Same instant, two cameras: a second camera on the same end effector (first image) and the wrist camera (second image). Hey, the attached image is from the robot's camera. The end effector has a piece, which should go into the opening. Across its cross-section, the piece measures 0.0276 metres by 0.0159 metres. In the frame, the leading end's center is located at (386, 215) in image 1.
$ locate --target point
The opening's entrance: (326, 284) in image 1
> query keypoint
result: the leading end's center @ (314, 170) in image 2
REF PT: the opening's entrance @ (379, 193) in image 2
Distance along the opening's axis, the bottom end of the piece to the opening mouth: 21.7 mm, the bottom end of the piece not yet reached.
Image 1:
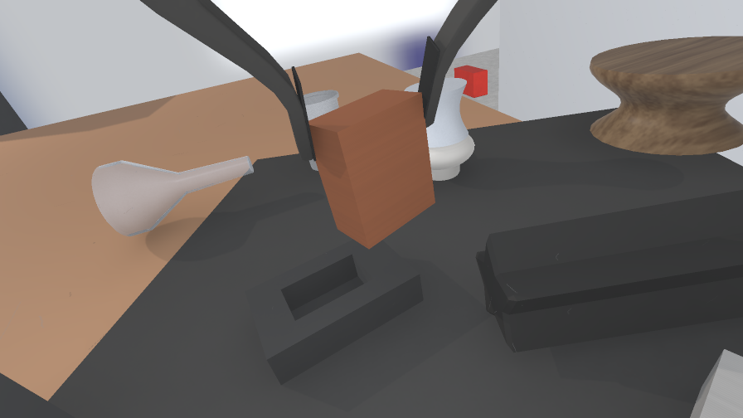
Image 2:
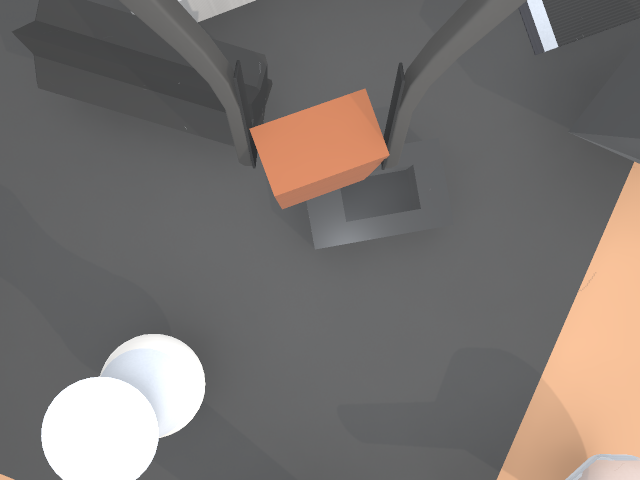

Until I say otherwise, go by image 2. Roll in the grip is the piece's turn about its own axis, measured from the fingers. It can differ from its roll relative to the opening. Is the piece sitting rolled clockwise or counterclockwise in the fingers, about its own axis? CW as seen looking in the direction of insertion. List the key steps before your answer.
Across its leading end, its midline runs from (273, 185) to (355, 155)
Square in the fingers, that would run from (270, 169) to (358, 171)
So it's rolled about 21° counterclockwise
Answer: counterclockwise

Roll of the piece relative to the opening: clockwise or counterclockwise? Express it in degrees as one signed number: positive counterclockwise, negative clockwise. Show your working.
Across its leading end, its midline runs from (273, 185) to (355, 155)
Matched to the opening, that would run from (271, 177) to (357, 163)
So it's rolled about 10° counterclockwise
Answer: 10

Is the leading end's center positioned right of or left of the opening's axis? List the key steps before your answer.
Leading end at (314, 170), opening at (379, 193)
Gap along the axis ≈ 21.7 mm
Pushed straight in, it lands at (314, 180)
Its miss has a component of 65.4 px left
Scale that way ≈ 2.68 px/mm
Offset = 65.4 / 2.68 = 24.4 mm
Answer: left

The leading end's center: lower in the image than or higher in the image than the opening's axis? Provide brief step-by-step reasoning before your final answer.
Leading end at (314, 170), opening at (379, 193)
Gap along the axis ≈ 21.7 mm
Pushed straight in, it lands at (314, 180)
Its miss has a component of 12.0 px up in the image
Scale that way ≈ 2.68 px/mm
Offset = 12.0 / 2.68 = 4.5 mm
Answer: higher

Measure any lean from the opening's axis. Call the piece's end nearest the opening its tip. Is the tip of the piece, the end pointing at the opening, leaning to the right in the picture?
No

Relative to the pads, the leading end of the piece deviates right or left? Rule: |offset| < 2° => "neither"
left
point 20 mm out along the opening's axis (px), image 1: (310, 238)
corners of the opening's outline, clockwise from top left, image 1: (280, 289), (352, 254), (373, 278), (295, 320)
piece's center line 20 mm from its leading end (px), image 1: (373, 158)
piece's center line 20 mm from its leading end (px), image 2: (317, 156)
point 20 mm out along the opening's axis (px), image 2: (390, 185)
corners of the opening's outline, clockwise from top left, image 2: (338, 177), (413, 164), (420, 208), (346, 221)
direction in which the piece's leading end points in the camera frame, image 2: [-0.06, 0.00, 1.00]
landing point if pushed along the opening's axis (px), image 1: (396, 267)

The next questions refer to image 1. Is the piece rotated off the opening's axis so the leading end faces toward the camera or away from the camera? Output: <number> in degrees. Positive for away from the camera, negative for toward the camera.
1
